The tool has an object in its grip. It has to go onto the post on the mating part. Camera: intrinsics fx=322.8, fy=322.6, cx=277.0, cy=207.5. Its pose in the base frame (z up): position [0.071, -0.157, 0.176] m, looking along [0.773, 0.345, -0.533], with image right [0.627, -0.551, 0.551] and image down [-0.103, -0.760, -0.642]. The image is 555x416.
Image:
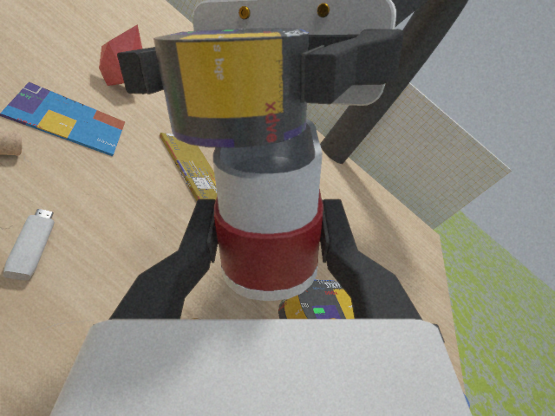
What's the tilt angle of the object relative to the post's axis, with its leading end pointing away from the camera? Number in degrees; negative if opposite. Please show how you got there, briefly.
Leading end at [242, 116]
20 mm back along its center line: [237, 52]
If it were straight, that would be at [238, 53]
The difference has a component of 1.1 px away from the camera
At about 0.63 px/mm, that's 1.1 / 0.63 = 1.7 mm
Its rear end leans asin(1.7 / 20) = 5° that way, so its leading end points toward the camera
So: -5
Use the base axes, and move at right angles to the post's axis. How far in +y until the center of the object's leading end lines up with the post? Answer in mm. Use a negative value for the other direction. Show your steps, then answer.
Move right ≈ 8.8 mm, along [0.67, -0.50, 0.55]
Move away from the camera ≈ 1.1 mm, along [0.64, 0.76, -0.09]
y: 8.8 × -0.5 + 1.1 × 0.76 = -3.6 mm
So: -3.6
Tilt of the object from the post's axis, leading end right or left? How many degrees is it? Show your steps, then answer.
Leading end at [242, 116]
20 mm back along its center line: [237, 52]
If it were straight, that would be at [238, 53]
The difference has a component of 1.3 px left
At about 3.2 px/mm, that's 1.3 / 3.2 = 0.4 mm
Its rear end leans asin(0.4 / 20) = 1° that way, so its leading end points right
So: Right, 1°
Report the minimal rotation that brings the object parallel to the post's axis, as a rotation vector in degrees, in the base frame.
[4, -2, 3]
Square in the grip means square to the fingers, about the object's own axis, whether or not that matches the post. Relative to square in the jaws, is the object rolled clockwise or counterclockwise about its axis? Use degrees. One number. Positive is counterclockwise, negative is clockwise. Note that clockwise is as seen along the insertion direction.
21
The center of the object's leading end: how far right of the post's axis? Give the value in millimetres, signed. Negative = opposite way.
-8.8
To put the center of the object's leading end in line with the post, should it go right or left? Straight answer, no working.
Right
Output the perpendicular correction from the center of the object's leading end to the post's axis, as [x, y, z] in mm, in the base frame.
[6.6, -3.6, 4.7]
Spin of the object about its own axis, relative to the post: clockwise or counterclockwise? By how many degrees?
Counterclockwise, 2°
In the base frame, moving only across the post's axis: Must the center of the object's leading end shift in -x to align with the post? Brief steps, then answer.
Move right ≈ 8.8 mm, along [0.67, -0.50, 0.55]
Move away from the camera ≈ 1.1 mm, along [0.64, 0.76, -0.09]
x: 8.8 × 0.67 + 1.1 × 0.64 = 6.6 mm
So: No
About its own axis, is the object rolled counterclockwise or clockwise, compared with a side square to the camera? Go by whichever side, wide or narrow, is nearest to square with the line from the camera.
Clockwise
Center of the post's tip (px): [268, 139]
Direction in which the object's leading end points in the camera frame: [0.03, 0.86, 0.52]
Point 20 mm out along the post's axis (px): [267, 83]
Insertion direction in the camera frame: [0.00, 0.81, 0.59]
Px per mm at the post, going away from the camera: 1.1
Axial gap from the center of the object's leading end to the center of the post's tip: 9.3 mm
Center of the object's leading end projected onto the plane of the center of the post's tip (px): [244, 141]
